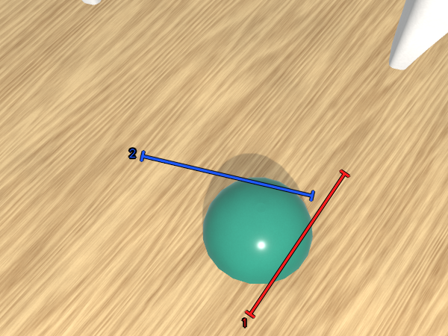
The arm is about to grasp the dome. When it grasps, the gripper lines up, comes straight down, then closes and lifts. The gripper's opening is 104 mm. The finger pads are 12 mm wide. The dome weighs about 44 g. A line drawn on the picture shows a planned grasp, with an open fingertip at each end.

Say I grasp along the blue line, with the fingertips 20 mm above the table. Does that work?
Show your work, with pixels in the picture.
Open fingertips: [142, 156] and [312, 195]
Way in: clear.
The fingers overlap it by 9 mm from their tips.
They only catch its edge, so the first finger pushes it aside.
Answer: No.
